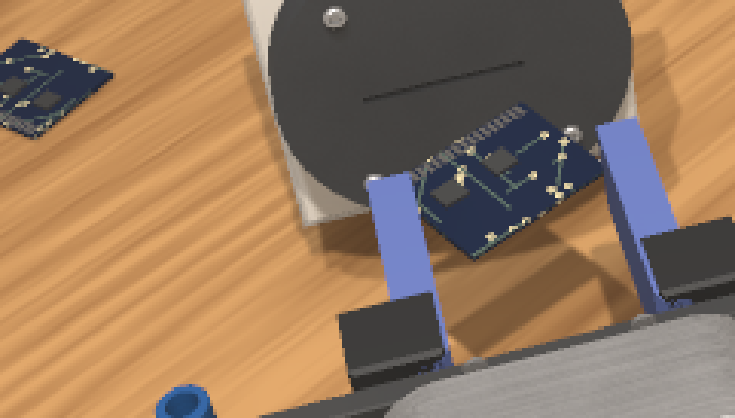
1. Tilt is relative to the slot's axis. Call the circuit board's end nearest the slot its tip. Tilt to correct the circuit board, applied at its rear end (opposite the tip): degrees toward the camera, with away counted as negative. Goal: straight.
4°
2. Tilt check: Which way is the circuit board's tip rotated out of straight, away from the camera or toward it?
The tip is rotated 4° toward the camera.
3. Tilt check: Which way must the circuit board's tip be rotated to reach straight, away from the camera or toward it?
The tip must be rotated 4° away from the camera.
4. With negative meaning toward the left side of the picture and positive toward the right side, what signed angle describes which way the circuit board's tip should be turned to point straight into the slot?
+27°
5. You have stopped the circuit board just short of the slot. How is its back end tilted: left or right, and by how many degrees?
Right, 27°
